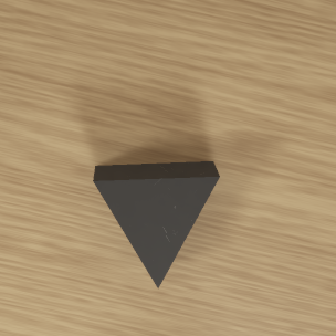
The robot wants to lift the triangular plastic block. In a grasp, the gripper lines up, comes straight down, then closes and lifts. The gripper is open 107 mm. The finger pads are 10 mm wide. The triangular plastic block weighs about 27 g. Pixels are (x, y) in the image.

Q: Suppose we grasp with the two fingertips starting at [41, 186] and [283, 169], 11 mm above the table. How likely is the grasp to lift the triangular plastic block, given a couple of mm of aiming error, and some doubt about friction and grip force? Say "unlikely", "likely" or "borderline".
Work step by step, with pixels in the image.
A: Way in: clear.
The fingers overlap it by 9 mm from their tips.
Width at the pads: 53 mm
Once gripped, the pads press on it head-on.
Weight: about 27 g
Center of mass: [155, 208], 16 mm horizontally from the middle of where it's gripped
The pads can hold that.
Answer: likely
